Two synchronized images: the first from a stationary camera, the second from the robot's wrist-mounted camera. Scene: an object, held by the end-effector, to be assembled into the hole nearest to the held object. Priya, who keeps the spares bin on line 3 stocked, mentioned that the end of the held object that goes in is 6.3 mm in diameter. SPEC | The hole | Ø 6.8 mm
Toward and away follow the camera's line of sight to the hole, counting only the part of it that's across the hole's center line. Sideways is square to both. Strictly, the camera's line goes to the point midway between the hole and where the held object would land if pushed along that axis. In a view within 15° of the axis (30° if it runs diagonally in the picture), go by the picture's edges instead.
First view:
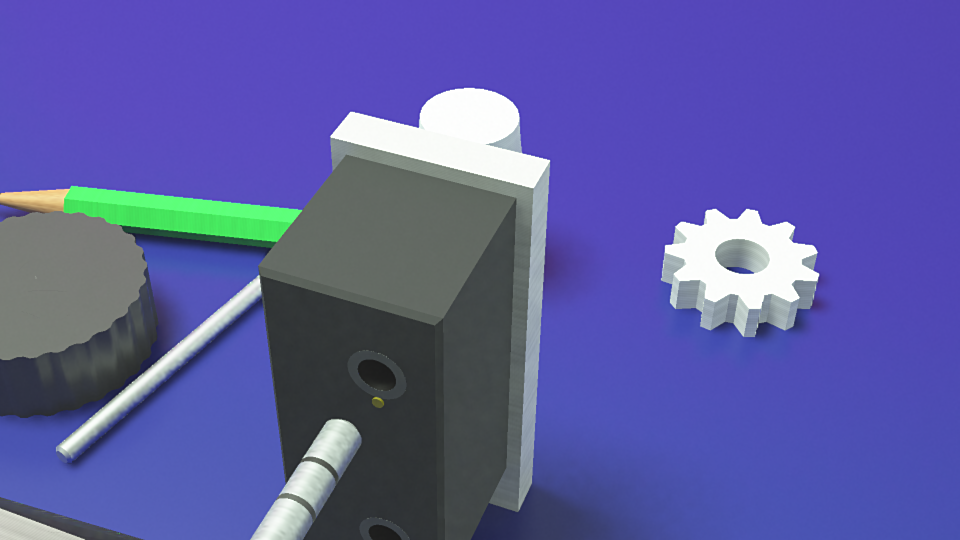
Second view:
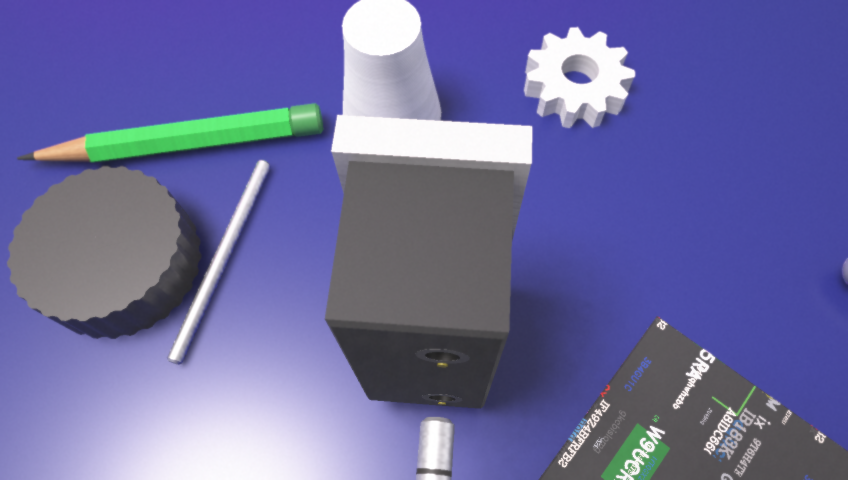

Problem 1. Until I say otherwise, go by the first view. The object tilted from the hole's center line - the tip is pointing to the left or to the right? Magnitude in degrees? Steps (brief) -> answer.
Tip at (345,430)
20 mm back along its center line: (285,526)
If it were straight, that would be at (285,526)
The difference has a component of 0.0 px to the left
At about 6.94 px/mm, that's 0.0 / 6.94 = 0.0 mm
Its back end leans asin(0.0 / 20) = 0° that way
So: 0°
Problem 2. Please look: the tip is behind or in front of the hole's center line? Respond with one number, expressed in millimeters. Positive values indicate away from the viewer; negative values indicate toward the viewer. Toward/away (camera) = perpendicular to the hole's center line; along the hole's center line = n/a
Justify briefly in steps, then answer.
The first view: tip at (345,430), hole at (376,375)
The second view: tip at (438,418), hole at (442,356)
Let g be the gap along the axis, d the offset away from the first view's camera, and s the offset to the right in the first view
s ≈ 0.5 mm
In the first view it looks 9.7 mm out along the axis: 0.78 g + 0.62 d = 9.7
In the second view it looks 11.4 mm out along the axis: 0.97 g + 0.23 d + 0.1 s = 11.4
Solving: g = 11.4 mm, d = 1.3 mm
So: 1.3
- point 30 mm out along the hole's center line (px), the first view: (289,513)
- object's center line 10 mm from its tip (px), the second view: (433,476)
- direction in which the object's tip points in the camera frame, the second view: [0.08, -0.91, 0.41]
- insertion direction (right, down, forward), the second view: [0.08, -0.91, 0.41]
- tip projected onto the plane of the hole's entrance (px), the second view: (442,357)
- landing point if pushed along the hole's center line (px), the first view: (377,380)
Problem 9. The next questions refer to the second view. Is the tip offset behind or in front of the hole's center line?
behind
